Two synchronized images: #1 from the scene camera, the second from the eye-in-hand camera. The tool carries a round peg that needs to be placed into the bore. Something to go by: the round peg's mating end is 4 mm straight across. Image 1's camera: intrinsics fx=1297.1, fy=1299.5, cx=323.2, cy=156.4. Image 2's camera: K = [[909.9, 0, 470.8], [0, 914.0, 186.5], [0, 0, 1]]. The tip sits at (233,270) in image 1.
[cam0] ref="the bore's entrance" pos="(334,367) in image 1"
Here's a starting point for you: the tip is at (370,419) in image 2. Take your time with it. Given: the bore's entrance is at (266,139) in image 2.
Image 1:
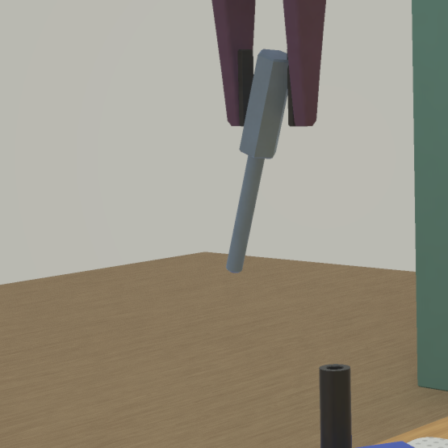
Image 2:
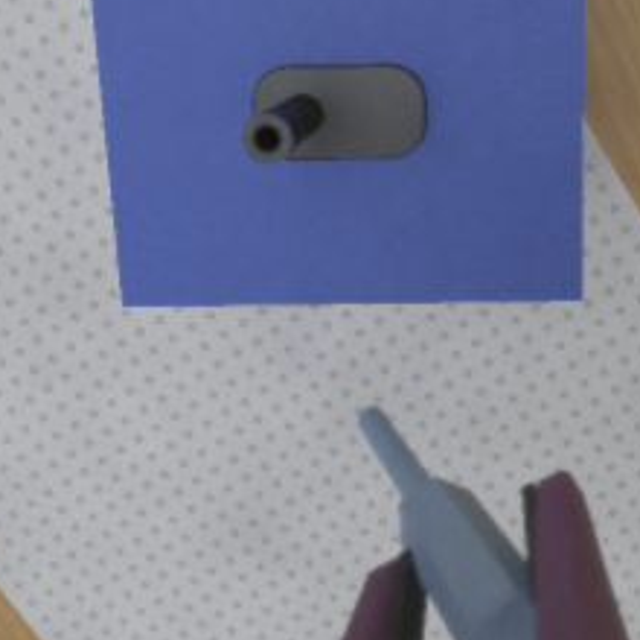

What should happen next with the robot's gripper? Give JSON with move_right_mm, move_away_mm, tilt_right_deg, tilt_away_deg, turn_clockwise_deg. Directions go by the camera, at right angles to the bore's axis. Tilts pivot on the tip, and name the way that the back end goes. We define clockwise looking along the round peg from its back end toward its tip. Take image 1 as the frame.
{"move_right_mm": 25.2, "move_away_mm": 31.6, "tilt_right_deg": -12, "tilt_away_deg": 17, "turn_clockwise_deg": 0}
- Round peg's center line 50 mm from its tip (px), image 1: (272,75)
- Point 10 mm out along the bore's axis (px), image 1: (334,330)
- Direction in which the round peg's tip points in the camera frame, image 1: [-0.20, 0.92, 0.33]
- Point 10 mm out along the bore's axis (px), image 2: (251,148)
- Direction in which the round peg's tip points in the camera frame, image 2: [-0.33, -0.10, 0.94]
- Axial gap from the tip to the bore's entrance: 31.4 mm
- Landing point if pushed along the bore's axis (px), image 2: (392,337)
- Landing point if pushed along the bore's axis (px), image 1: (236,398)
